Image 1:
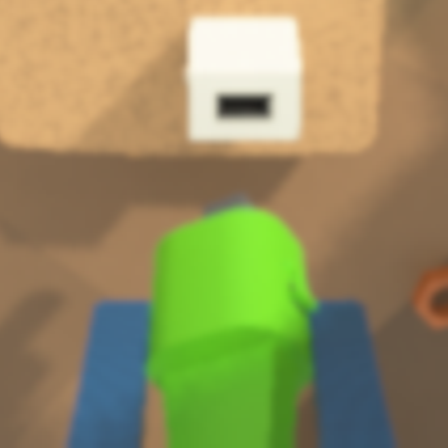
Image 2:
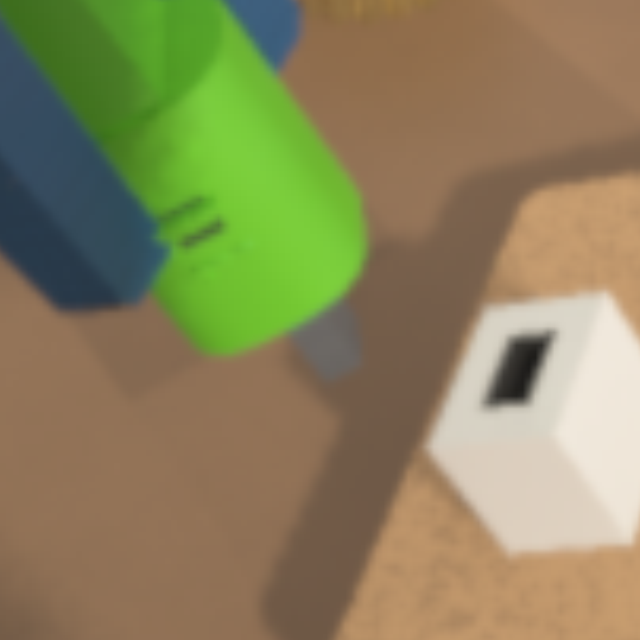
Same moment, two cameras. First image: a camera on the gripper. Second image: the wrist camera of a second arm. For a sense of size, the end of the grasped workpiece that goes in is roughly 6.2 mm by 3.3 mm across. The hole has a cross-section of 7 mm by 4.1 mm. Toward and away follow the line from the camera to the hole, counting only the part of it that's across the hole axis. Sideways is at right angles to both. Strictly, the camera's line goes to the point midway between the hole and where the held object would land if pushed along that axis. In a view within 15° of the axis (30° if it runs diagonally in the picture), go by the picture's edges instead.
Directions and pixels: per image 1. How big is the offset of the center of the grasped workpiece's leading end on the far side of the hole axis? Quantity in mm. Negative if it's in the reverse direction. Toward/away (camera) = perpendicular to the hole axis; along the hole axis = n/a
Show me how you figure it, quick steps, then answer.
Image 1: tip at (228, 207), hole at (244, 106)
Image 2: tip at (343, 350), hole at (518, 368)
Let g be the gap along the axis, d the offset away from image 1's camera, and s the offset to the right in image 1
s ≈ -2.4 mm
In image 1 it looks 14.7 mm out along the axis: 0.59 g + 0.81 d + 0.01 s = 14.7
In image 2 it looks -10.6 mm across the axis (right is positive): -0.74 d - 0.67 s = -10.6
Solving: g = 2.3 mm, d = 16.5 mm
Final answer: 16.5
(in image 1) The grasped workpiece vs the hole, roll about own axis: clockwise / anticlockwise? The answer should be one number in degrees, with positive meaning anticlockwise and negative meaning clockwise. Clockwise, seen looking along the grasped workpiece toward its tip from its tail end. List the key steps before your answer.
Across its tip, its midline runs from (208, 214) to (248, 199)
Matched to the hole, that would run from (205, 206) to (251, 206)
So it's rolled about 29° anticlockwise
Final answer: 29
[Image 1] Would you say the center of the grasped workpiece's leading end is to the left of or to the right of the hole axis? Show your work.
Tip at (228, 207), hole at (244, 106)
Gap along the axis ≈ 2.3 mm
Pushed straight in, it lands at (228, 196)
Its miss has a component of 17.9 px to the left
Scale that way ≈ 7.48 px/mm
Offset = 17.9 / 7.48 = 2.4 mm
Final answer: left
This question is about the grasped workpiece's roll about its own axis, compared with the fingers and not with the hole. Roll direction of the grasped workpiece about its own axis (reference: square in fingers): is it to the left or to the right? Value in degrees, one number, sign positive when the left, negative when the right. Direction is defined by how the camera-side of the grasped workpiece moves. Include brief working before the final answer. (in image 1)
Across its tip, its midline runs from (208, 214) to (248, 199)
Square in the fingers, that would run from (205, 206) to (251, 206)
So it's rolled about 29° to the left
Final answer: 29
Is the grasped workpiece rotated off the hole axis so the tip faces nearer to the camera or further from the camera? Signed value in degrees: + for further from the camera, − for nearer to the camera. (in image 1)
0
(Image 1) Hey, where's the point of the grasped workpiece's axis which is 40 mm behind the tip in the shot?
(230, 423)
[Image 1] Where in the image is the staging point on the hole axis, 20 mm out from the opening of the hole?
(247, 200)
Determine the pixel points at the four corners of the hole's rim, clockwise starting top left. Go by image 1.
(217, 94), (271, 94), (271, 118), (218, 118)
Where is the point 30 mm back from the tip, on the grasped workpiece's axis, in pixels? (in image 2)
(140, 88)
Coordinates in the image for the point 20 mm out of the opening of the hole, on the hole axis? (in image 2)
(396, 195)
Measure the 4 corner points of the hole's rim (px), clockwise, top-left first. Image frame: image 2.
(510, 337), (553, 332), (527, 401), (483, 406)
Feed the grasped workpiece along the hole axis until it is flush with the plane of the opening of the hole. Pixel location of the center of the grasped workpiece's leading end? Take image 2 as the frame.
(357, 368)
